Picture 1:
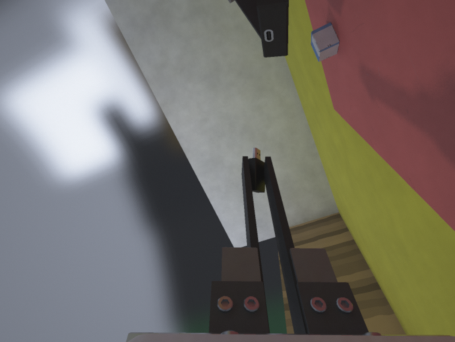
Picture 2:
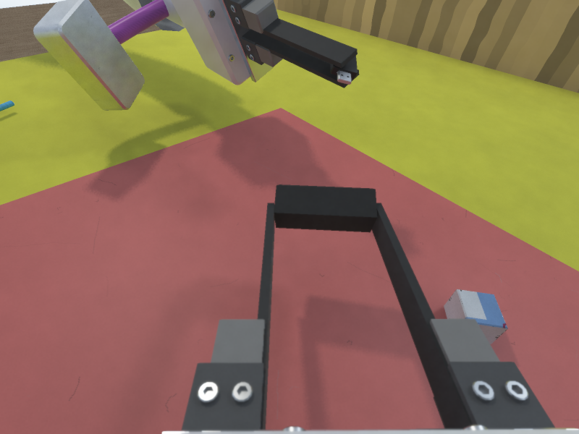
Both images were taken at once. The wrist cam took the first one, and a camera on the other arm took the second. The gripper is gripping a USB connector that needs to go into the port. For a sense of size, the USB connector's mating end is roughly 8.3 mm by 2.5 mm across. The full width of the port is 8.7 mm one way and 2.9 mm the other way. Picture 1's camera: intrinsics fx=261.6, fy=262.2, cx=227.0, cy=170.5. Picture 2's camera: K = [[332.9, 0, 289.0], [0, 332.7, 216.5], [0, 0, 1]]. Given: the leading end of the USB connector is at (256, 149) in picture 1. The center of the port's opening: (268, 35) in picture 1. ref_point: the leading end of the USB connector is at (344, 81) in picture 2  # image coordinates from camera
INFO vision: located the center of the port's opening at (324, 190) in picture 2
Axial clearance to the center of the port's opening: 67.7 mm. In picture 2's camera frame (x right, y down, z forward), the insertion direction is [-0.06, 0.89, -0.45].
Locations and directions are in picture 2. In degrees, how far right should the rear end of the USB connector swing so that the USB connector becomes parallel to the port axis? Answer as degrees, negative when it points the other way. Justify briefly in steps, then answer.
Leading end at (344, 81)
10 mm back along its center line: (343, 70)
If it were straight, that would be at (344, 69)
The difference has a component of 0.4 px left
At about 1.77 px/mm, that's 0.4 / 1.77 = 0.2 mm
Its rear end leans asin(0.2 / 10) = 1° that way, so its leading end points right
Answer: 1

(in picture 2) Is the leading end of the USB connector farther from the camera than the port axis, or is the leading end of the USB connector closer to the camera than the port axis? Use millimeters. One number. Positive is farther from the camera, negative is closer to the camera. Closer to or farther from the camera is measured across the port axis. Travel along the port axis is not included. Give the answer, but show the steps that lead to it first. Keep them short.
Picture 2: leading end at (344, 81), port at (324, 190)
Picture 1: leading end at (256, 149), port at (268, 35)
Let g be the gap along the axis, d the offset away from picture 2's camera, and s the offset to the right in picture 2
s ≈ 10.2 mm
In picture 2 it looks 60.8 mm out along the axis: 0.85 g - 0.52 d + 0.02 s = 60.8
In picture 1 it looks -5.4 mm across the axis (right is positive): 1.0 d - 0.01 s = -5.4
Solving: g = 68.0 mm, d = -5.3 mm
Answer: -5.3

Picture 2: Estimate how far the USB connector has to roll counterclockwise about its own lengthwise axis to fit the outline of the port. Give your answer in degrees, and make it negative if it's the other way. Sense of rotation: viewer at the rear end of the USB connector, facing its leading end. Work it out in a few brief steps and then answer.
Across its leading end, its midline runs from (337, 80) to (351, 83)
Matched to the port, that would run from (337, 81) to (351, 81)
So it's rolled about 16° counterclockwise
Answer: -16

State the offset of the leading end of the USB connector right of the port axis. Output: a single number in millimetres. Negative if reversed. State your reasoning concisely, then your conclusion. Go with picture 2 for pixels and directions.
Leading end at (344, 81), port at (324, 190)
Gap along the axis ≈ 67.7 mm
Pushed straight in, it lands at (345, 184)
Its miss has a component of 21.5 px right
Scale that way ≈ 2.11 px/mm
Offset = 21.5 / 2.11 = 10.2 mm
Answer: 10.2

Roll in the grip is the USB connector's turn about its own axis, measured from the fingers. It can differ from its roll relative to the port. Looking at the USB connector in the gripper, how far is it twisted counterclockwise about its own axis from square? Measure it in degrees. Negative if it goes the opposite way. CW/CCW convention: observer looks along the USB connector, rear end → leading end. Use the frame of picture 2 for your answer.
29
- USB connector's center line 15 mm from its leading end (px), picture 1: (256, 173)
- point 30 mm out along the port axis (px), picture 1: (267, 82)
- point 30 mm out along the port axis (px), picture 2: (325, 141)
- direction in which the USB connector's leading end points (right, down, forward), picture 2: [-0.04, 0.87, -0.48]
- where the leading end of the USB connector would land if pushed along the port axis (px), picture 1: (260, 46)

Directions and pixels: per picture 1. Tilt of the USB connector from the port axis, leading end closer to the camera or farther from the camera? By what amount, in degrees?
1 deg farther
